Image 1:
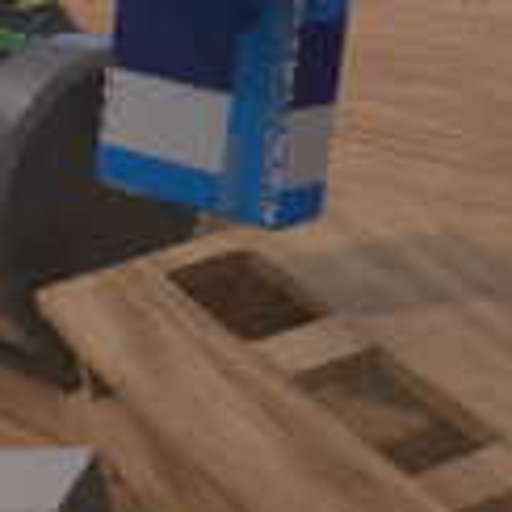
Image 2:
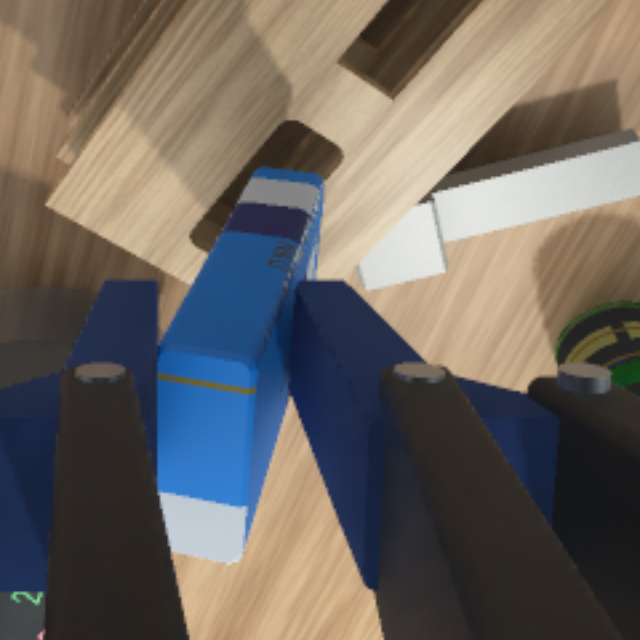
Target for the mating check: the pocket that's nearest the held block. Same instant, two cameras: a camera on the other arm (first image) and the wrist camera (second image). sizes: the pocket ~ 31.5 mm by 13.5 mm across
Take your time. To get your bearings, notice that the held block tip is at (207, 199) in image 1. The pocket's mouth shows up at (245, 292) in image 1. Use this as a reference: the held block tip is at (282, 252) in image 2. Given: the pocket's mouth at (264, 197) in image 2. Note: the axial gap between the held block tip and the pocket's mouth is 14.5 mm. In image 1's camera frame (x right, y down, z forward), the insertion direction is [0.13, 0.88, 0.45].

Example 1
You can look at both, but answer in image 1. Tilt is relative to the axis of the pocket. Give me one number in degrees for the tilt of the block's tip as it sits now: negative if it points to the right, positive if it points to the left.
+16.6°
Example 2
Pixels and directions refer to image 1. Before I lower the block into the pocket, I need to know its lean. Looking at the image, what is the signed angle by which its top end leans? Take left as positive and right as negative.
-16.6°
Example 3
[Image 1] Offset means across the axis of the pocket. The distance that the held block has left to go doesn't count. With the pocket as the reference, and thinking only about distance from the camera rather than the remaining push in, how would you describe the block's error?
Closer to the camera than the target
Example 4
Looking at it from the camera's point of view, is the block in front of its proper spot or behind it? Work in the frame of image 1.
front
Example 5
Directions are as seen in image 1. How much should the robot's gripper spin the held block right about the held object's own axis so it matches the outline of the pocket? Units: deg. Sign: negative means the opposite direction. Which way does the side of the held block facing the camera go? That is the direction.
-33.6
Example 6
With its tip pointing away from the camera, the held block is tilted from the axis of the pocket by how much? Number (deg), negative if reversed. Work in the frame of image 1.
-4.7
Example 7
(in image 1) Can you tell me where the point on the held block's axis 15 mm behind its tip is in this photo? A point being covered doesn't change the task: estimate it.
(220, 88)
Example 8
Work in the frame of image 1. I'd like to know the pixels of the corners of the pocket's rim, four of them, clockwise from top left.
(159, 273), (246, 245), (340, 313), (245, 345)
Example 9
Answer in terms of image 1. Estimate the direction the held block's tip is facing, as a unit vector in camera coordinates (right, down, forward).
[-0.14, 0.93, 0.34]
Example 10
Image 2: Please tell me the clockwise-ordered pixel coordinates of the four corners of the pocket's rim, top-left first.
(288, 113), (350, 153), (242, 273), (183, 239)
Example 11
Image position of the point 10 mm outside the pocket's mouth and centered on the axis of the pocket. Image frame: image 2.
(267, 229)
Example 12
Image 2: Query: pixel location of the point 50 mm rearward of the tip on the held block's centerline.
(217, 415)
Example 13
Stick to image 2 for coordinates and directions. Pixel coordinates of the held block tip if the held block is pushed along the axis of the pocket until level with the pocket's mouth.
(277, 205)
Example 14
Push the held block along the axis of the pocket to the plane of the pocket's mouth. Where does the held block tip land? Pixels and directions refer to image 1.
(226, 299)
